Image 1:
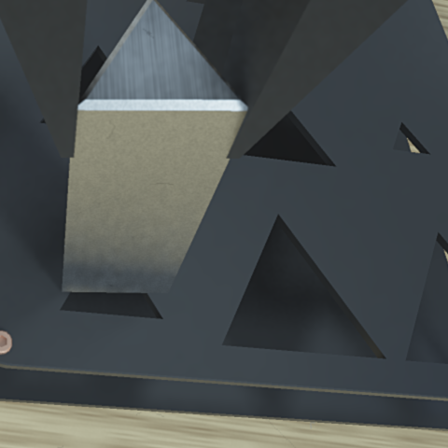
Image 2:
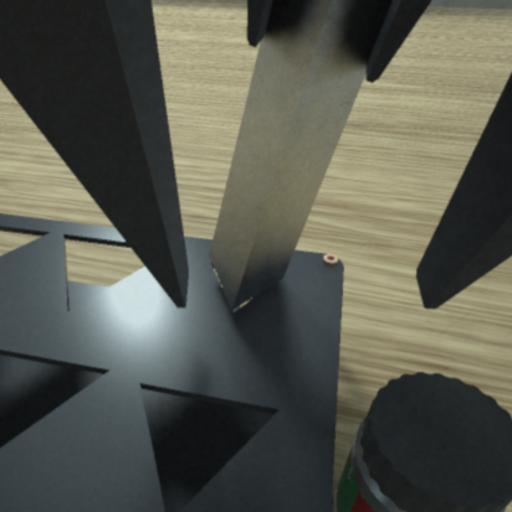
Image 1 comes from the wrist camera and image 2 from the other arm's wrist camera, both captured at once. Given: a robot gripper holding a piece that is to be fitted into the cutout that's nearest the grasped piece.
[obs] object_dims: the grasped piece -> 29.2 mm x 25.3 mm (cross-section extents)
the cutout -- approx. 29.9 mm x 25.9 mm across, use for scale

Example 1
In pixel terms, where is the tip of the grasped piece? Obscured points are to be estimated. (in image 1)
(113, 265)
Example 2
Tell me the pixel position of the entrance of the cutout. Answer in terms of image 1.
(110, 285)
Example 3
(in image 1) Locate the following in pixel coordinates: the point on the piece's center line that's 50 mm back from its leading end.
(131, 184)
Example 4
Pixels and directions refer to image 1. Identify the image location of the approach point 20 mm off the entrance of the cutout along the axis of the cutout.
(133, 257)
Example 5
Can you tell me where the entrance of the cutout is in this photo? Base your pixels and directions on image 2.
(243, 281)
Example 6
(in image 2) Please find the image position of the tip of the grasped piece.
(240, 283)
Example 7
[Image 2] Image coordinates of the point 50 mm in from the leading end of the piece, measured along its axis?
(281, 154)
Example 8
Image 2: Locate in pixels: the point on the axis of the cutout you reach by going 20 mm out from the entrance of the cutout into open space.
(244, 237)
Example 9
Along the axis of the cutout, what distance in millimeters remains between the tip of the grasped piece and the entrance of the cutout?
3 mm
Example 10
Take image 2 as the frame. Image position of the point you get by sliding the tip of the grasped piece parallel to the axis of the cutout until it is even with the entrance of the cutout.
(240, 289)
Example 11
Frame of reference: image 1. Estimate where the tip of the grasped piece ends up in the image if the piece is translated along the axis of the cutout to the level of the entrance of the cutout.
(109, 269)
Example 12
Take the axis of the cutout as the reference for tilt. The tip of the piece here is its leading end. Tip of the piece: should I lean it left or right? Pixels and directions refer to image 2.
Right.
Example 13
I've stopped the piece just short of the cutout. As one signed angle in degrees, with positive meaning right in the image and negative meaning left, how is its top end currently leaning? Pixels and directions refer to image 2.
13°
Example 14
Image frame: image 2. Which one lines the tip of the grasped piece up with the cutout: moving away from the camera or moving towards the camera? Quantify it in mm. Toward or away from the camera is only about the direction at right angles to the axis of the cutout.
away, 5 mm
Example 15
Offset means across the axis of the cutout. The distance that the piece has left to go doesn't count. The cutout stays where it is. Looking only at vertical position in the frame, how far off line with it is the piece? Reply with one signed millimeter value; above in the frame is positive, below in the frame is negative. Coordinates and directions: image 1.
+5 mm
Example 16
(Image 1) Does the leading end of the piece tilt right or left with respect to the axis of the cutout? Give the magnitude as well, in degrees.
right, 13°
